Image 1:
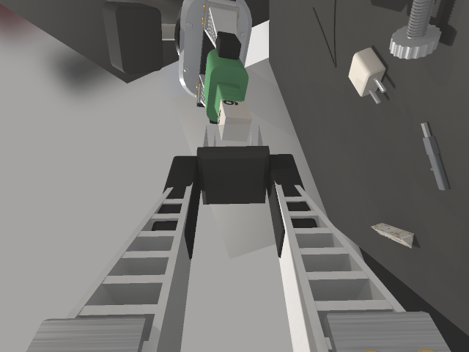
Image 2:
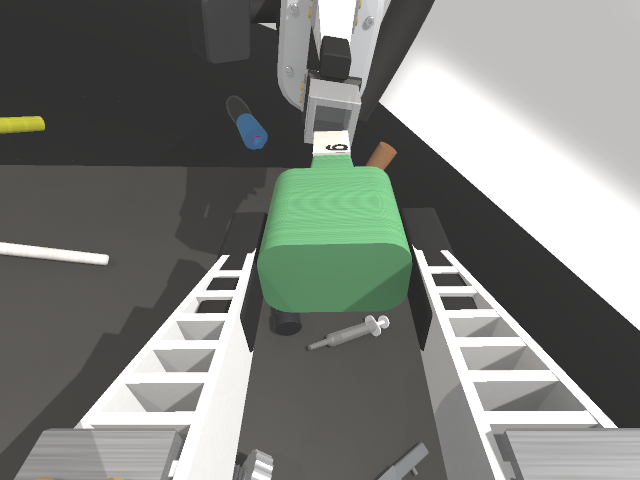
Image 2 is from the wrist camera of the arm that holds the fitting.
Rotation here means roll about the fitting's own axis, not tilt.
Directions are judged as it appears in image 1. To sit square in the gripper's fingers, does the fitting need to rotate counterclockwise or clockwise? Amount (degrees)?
0 degrees
